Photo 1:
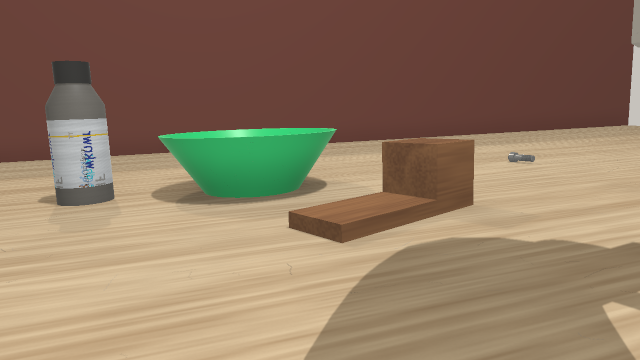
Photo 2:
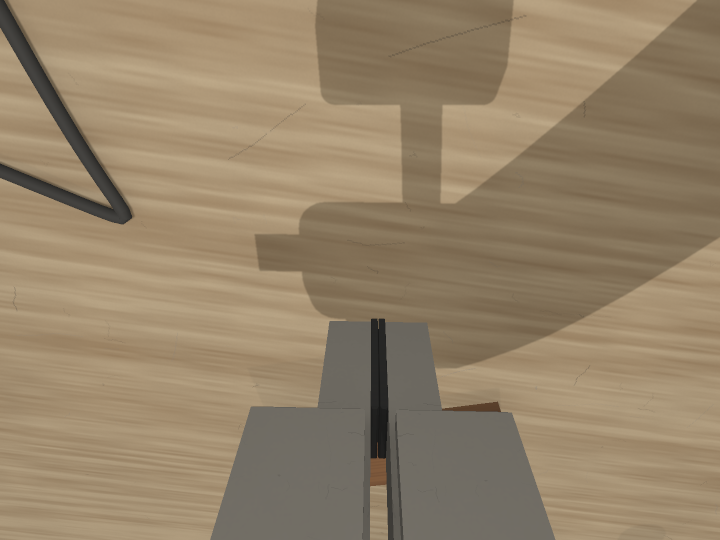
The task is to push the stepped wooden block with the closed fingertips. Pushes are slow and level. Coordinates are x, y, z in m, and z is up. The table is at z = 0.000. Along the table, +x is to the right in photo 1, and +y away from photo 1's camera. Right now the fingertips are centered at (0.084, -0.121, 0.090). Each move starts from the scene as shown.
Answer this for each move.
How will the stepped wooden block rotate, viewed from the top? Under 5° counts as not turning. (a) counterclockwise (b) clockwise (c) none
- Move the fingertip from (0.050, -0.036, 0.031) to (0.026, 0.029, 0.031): a
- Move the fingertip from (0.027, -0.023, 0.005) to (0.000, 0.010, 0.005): b
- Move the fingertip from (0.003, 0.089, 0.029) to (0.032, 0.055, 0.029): b
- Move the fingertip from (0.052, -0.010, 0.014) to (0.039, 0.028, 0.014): a
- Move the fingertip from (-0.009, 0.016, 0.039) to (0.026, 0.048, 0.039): b
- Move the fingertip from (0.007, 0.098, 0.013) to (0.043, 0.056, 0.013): b
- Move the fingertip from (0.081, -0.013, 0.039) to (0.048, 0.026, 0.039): a
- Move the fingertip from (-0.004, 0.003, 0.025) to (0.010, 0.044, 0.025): b
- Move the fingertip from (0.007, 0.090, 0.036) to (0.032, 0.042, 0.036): b
